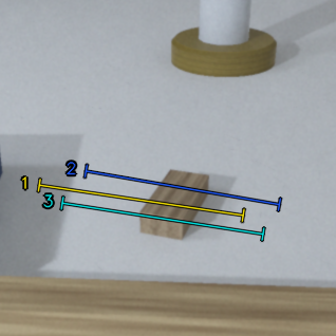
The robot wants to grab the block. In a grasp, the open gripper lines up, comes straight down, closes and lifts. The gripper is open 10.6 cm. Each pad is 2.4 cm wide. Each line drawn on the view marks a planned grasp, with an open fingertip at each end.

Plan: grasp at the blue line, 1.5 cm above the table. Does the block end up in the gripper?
No.
